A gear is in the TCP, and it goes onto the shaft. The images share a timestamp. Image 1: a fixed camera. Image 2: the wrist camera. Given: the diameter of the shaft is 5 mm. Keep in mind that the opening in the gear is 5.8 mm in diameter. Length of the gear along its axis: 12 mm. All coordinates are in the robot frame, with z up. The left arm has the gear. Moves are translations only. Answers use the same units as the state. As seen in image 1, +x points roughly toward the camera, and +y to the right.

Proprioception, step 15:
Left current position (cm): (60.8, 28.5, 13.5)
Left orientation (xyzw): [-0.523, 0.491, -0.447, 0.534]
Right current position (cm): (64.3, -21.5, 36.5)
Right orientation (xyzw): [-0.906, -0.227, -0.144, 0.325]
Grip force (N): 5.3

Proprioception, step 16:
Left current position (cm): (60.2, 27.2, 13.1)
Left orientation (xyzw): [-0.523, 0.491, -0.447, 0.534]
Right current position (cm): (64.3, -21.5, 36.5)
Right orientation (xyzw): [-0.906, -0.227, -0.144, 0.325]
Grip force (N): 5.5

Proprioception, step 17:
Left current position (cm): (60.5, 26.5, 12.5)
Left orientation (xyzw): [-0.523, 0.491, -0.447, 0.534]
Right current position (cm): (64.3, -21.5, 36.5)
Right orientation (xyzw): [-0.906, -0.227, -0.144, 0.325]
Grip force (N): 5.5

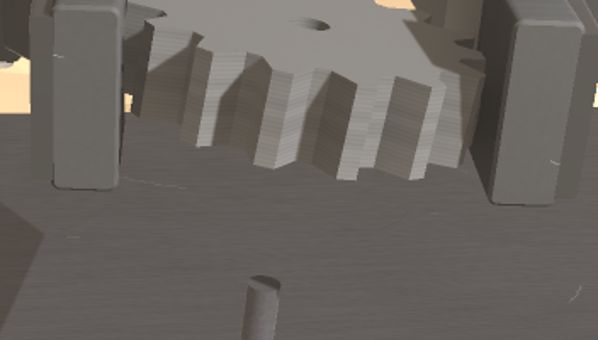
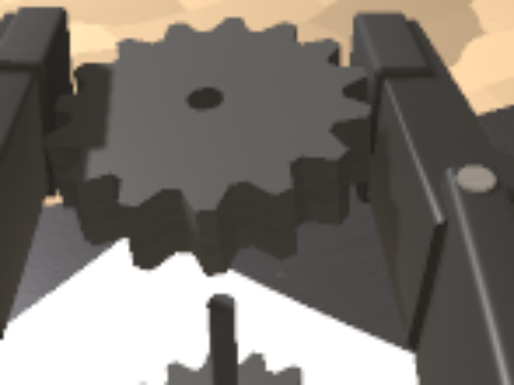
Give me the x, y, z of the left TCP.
(60.5, 26.5, 12.5)
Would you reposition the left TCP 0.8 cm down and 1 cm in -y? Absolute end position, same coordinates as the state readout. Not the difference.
(60.5, 25.5, 11.7)
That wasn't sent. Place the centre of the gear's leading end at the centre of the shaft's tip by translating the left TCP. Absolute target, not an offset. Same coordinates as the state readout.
(60.1, 26.4, 9.6)
